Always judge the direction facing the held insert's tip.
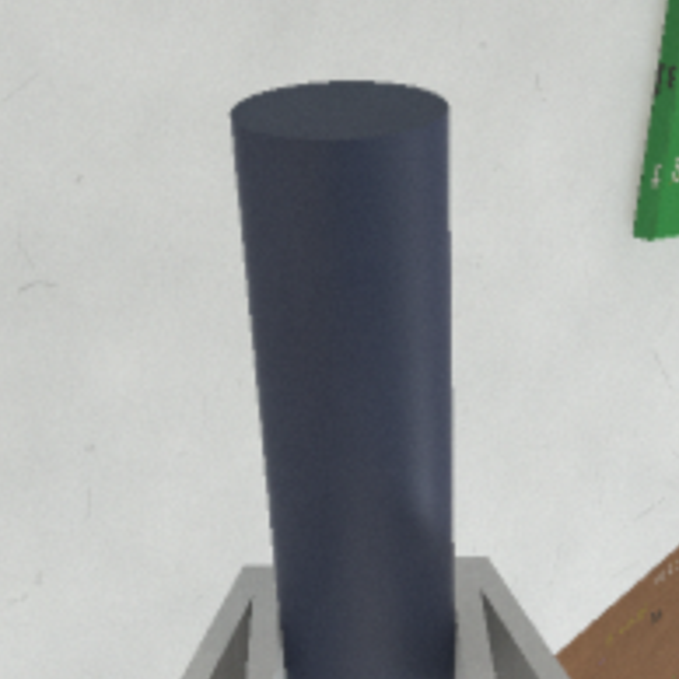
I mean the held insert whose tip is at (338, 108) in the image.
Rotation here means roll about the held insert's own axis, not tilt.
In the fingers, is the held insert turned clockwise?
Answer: Yes
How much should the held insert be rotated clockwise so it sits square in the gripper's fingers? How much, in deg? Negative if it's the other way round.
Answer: -8
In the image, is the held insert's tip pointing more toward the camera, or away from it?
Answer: Toward
